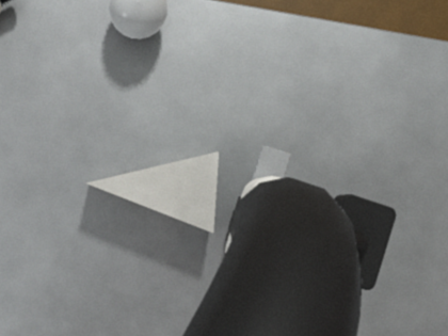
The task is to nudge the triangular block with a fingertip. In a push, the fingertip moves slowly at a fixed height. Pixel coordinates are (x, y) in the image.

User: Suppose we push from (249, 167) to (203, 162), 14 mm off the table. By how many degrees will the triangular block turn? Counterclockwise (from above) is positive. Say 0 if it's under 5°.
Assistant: 14
